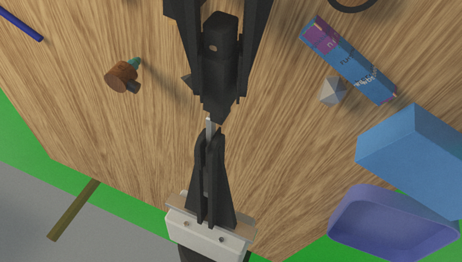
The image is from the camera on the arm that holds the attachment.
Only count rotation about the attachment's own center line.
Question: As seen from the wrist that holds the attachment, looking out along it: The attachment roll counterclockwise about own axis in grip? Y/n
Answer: no
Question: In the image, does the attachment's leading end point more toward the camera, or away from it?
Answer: away
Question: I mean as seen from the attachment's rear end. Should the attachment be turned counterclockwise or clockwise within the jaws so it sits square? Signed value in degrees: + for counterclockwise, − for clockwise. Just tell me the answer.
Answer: 26
